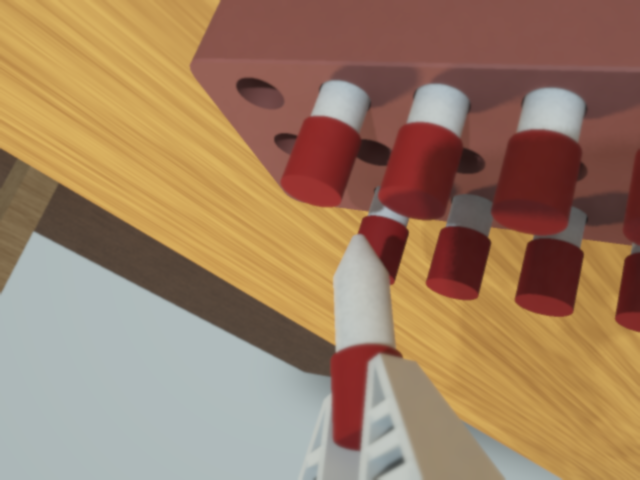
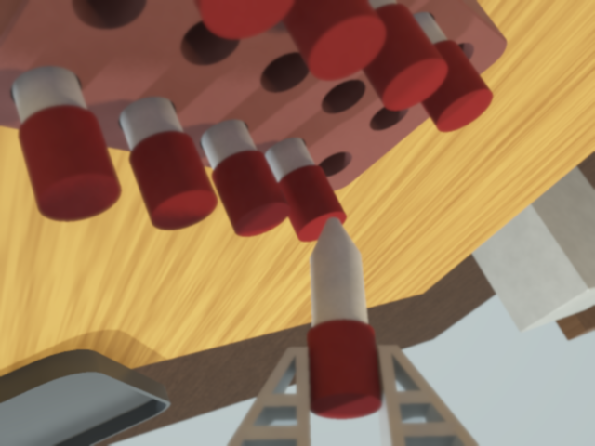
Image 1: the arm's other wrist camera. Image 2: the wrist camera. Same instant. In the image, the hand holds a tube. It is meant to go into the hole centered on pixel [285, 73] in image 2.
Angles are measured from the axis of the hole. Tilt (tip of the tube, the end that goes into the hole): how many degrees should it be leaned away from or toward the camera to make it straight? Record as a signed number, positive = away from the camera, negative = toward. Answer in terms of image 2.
-17°
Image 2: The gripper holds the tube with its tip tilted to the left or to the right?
The tip is tilted to the right.
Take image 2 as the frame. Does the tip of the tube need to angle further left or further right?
Further left
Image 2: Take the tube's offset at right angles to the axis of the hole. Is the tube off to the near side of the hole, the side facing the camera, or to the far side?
far
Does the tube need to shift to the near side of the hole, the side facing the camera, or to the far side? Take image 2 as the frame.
near
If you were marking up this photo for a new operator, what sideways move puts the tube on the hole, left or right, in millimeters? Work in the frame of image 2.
Right, 5.8 mm
